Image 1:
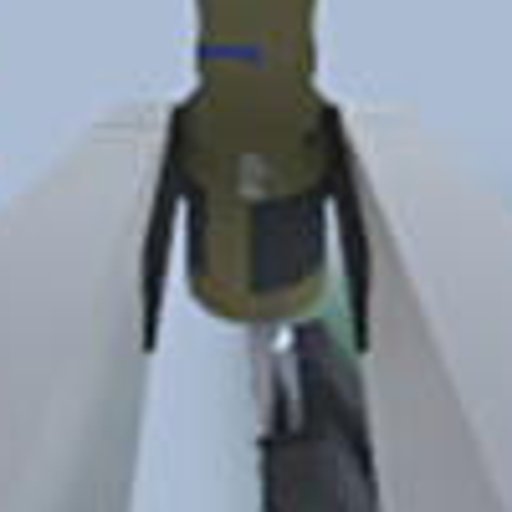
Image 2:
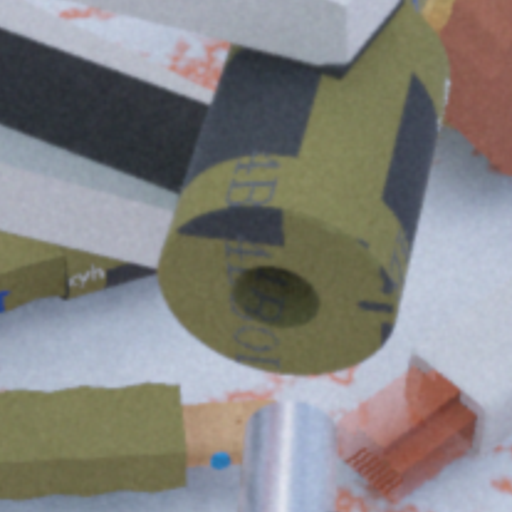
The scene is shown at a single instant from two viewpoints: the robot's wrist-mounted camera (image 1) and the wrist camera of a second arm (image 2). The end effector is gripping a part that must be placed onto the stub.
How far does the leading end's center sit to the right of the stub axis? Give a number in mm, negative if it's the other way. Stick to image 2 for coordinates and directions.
-2
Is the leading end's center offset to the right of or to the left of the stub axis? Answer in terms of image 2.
Left
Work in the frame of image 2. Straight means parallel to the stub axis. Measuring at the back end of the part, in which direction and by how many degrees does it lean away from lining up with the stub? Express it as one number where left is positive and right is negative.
-9°
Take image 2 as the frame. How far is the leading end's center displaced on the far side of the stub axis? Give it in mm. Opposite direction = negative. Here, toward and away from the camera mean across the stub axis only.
0
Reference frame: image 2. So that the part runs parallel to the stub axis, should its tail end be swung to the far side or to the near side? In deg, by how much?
7° to the far side
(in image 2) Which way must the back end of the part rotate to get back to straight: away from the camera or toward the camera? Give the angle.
Away from the camera, 7°
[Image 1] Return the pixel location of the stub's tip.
(266, 330)
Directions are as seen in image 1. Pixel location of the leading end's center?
(256, 277)
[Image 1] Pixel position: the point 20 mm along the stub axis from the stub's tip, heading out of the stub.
(248, 214)
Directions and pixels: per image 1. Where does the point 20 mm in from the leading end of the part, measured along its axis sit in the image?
(256, 130)
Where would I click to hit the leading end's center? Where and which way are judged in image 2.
(275, 297)
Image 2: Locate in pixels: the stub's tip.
(292, 423)
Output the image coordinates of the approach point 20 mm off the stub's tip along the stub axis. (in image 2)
(305, 211)
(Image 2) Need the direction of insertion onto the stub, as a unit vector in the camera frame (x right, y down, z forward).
[-0.04, 0.68, -0.73]
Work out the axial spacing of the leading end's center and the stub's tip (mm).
11
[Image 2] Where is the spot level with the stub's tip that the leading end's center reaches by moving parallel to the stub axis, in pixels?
(266, 423)
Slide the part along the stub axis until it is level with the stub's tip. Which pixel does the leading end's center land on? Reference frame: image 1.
(266, 341)
